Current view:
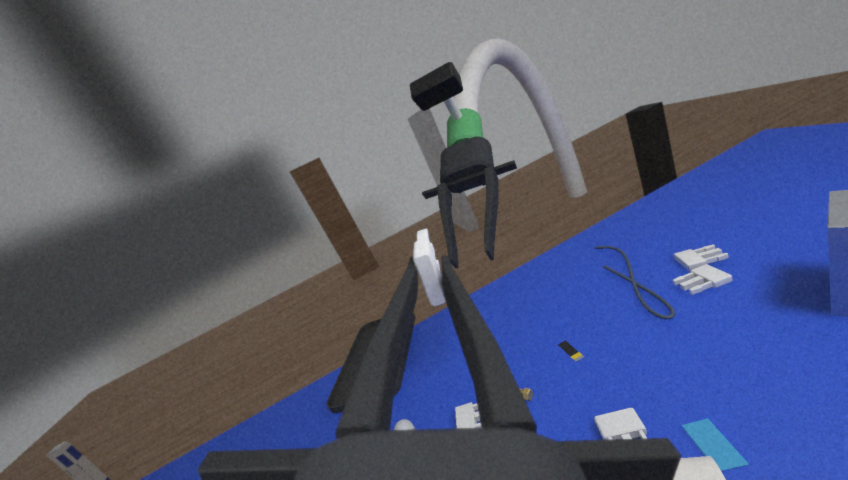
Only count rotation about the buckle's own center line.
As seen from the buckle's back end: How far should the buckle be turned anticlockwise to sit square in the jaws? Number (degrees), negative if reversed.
-16.1
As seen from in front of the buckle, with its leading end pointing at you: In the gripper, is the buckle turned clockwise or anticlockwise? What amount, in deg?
16.1 deg clockwise
